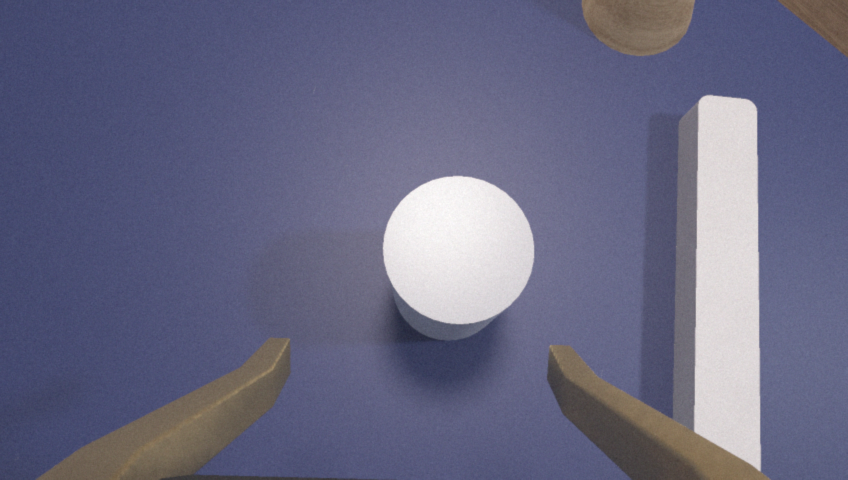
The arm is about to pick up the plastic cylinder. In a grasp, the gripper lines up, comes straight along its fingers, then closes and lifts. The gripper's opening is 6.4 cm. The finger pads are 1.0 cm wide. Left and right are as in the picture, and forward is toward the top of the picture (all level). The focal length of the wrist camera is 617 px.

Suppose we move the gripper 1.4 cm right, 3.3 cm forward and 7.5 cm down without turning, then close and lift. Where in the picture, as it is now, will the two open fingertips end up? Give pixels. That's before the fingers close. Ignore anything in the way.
(370, 277) and (539, 282)

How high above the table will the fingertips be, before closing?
5.2 cm

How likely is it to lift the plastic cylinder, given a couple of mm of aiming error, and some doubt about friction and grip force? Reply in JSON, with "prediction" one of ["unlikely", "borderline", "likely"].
{"prediction": "likely"}
